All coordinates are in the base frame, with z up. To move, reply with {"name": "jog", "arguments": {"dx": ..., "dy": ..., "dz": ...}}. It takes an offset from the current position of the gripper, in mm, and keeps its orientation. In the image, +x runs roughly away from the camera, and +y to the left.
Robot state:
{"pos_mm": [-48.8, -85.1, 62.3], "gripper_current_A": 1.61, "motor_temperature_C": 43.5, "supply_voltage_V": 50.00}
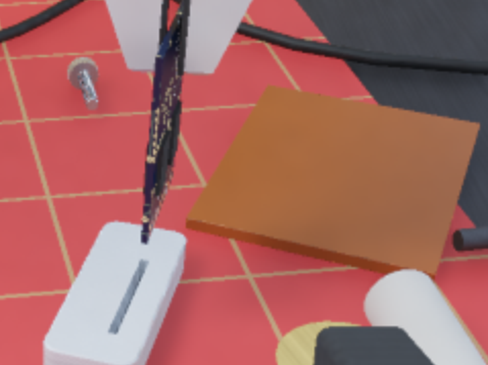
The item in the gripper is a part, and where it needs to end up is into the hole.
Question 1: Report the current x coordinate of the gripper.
-48.8 mm

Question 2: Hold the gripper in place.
{"name": "jog", "arguments": {"dx": 0.0, "dy": 0.0, "dz": 0.0}}
